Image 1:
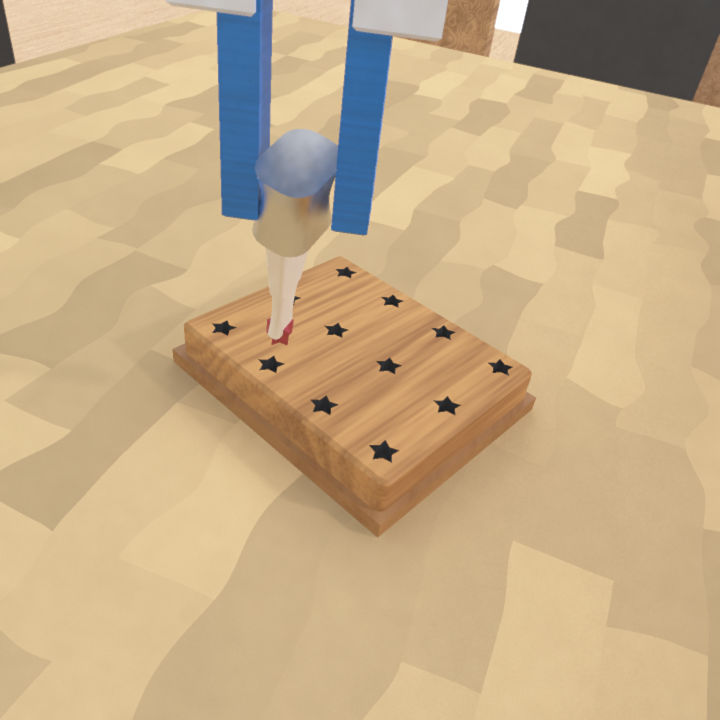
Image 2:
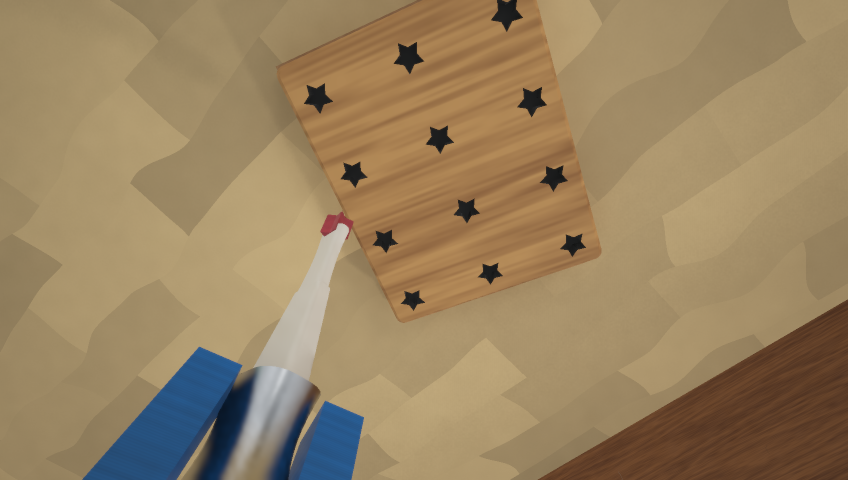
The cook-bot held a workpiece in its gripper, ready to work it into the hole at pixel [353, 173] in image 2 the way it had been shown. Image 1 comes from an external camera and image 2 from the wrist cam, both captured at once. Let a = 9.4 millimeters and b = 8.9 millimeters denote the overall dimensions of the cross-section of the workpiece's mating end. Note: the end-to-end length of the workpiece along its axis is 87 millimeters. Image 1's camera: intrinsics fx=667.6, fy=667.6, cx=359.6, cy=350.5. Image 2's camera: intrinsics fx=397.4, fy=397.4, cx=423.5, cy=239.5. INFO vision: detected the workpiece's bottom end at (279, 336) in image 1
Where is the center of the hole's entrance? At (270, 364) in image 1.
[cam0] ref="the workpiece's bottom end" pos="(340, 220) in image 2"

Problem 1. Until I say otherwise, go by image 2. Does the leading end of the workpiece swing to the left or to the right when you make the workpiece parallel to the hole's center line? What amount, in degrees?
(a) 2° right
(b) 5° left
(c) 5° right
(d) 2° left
b
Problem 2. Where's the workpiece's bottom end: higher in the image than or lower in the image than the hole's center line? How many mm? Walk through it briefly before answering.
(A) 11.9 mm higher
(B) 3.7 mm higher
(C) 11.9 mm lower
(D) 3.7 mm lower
Leading end at (340, 220), hole at (353, 173)
Gap along the axis ≈ 23.0 mm
Pushed straight in, it lands at (352, 202)
Its miss has a component of 28.8 px toward the bottom of the picture
Scale that way ≈ 2.43 px/mm
Offset = 28.8 / 2.43 = 11.9 mm
=> C
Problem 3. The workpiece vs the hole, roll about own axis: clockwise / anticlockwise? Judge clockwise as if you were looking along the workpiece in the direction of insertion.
Anticlockwise
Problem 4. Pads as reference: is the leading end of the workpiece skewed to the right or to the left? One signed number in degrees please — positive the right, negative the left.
-6
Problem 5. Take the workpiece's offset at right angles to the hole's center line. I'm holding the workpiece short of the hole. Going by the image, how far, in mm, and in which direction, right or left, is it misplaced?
1.2 mm, left
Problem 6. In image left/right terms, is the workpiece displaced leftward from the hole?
Yes
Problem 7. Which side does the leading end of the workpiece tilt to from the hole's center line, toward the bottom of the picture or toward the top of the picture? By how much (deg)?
Up, 21°
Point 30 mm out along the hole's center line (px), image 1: (272, 302)
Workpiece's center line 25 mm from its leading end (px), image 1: (283, 298)
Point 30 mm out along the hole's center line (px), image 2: (336, 193)
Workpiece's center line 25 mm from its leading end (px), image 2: (319, 272)
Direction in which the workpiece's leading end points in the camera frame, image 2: [0.10, -0.68, 0.73]
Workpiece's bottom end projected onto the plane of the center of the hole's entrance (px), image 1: (277, 383)
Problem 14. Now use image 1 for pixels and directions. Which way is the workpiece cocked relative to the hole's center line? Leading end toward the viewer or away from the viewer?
Away
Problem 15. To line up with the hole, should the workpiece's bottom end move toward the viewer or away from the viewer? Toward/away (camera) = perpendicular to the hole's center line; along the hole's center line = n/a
Away
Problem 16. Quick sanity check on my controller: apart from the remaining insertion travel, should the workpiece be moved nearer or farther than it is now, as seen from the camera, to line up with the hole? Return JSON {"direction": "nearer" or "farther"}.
{"direction": "farther"}
